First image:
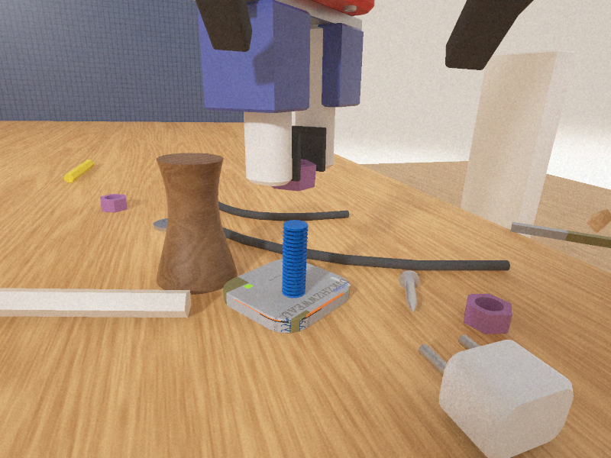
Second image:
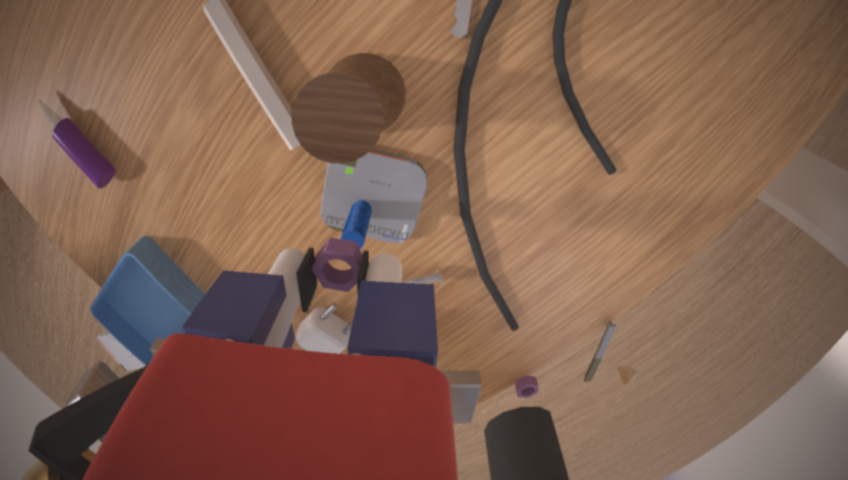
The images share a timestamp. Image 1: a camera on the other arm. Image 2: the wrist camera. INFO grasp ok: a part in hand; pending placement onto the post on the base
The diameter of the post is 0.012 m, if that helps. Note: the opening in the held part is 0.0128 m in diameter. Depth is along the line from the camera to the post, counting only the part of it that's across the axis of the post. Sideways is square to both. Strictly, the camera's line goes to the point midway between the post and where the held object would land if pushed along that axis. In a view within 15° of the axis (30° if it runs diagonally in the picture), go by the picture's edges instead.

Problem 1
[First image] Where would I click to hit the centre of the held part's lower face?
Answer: (290, 184)
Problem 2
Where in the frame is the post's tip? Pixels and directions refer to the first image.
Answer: (295, 223)
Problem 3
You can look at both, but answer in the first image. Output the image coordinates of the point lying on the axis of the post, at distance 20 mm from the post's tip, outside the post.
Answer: (296, 181)
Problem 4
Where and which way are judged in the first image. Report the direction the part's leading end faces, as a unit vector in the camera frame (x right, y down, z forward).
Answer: [-0.07, 0.93, 0.35]
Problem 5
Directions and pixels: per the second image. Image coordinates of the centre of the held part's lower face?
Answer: (341, 258)
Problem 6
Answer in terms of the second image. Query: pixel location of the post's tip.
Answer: (351, 241)
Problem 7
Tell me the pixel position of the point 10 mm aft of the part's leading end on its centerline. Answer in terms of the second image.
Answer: (337, 272)
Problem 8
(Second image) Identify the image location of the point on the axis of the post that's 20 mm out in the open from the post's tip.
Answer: (345, 265)
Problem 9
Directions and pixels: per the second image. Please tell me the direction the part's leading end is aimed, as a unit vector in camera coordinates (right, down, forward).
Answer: [-0.03, -0.53, 0.85]
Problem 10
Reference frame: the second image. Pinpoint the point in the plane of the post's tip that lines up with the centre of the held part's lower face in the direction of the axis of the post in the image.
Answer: (348, 236)
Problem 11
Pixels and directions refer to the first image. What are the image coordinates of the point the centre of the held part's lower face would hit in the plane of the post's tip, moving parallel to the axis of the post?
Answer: (289, 223)
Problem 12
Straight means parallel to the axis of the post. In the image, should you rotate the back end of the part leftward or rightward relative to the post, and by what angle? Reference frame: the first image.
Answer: Leftward, 2°
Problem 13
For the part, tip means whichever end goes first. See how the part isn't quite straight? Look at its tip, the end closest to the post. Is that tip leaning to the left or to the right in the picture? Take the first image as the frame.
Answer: Left
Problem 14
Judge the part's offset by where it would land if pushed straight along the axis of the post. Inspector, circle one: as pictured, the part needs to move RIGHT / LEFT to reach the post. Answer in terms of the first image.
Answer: Right
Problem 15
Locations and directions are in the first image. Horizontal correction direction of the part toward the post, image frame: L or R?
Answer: R
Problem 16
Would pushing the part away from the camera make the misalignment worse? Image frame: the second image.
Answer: No
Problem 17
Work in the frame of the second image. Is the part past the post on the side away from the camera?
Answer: No
